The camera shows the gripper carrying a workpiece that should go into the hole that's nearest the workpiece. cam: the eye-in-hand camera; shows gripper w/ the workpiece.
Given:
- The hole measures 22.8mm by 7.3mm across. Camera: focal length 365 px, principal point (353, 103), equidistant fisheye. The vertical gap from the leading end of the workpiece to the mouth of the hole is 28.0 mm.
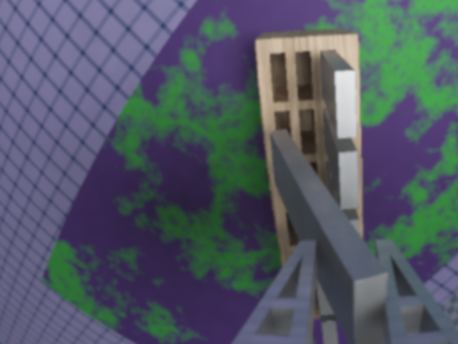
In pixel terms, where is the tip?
(279, 156)
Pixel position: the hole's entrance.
(283, 134)
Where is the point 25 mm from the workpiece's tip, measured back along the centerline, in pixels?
(293, 183)
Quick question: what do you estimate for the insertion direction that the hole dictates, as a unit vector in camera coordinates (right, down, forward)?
[-0.17, -0.26, 0.95]
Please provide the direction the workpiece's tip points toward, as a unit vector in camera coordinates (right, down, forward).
[-0.37, -0.23, 0.90]
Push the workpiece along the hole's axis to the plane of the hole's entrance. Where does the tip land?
(281, 132)
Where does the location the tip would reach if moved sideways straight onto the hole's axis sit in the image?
(282, 157)
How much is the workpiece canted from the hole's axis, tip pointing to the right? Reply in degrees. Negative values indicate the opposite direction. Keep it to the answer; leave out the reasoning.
-12
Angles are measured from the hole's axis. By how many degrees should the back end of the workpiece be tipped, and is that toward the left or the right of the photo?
12°, toward the left.
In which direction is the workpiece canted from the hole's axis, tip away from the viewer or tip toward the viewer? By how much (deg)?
2 degrees away
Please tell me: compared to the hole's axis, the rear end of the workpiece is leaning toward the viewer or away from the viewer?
Toward
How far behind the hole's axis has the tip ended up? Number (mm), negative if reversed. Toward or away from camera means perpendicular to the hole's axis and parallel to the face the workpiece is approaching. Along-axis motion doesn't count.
-0.6
